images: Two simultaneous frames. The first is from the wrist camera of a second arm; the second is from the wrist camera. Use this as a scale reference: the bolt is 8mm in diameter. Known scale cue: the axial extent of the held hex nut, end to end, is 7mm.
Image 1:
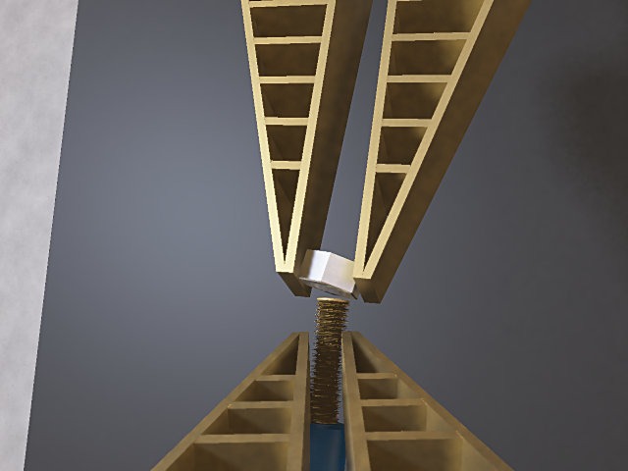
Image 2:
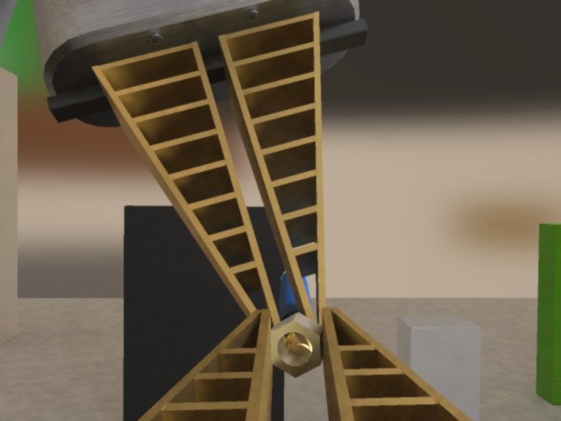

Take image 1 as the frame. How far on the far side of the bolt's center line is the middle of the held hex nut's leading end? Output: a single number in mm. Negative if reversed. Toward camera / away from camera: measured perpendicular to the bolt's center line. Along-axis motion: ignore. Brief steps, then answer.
Image 1: leading end at (327, 289), bolt at (333, 299)
Image 2: leading end at (299, 339), bolt at (298, 358)
Let g be the gap along the axis, d the offset away from image 1's camera, and s the offset to the right in image 1
s ≈ -1.6 mm
In image 1 it looks 2.1 mm out along the axis: 1.0 g - 0.08 d = 2.1
In image 2 it looks -4.6 mm out along the axis: 0.3 g + 0.93 d + 0.2 s = -4.6
Solving: g = 1.7 mm, d = -5.1 mm
Final answer: -5.1

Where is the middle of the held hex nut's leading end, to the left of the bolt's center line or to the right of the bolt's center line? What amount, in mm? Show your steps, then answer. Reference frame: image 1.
Leading end at (327, 289), bolt at (333, 299)
Gap along the axis ≈ 1.7 mm
Pushed straight on, it lands at (326, 296)
Its miss has a component of 7.0 px left
Scale that way ≈ 4.4 px/mm
Offset = 7.0 / 4.4 = 1.6 mm
Final answer: left, 1.6 mm
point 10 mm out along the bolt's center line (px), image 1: (337, 257)
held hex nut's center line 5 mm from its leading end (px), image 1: (334, 268)
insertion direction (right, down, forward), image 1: [-0.11, 0.98, -0.18]
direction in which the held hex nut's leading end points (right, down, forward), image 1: [-0.32, 0.92, -0.20]
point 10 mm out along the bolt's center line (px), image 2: (299, 370)
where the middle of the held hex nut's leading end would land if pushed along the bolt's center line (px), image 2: (299, 337)

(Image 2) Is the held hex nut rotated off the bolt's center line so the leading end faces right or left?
right

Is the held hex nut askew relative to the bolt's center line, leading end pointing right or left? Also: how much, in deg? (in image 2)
right, 12 deg

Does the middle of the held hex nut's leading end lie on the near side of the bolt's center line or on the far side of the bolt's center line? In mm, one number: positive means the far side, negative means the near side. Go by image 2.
-5.4

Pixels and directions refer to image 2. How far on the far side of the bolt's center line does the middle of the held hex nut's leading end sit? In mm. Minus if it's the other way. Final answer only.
-5.4
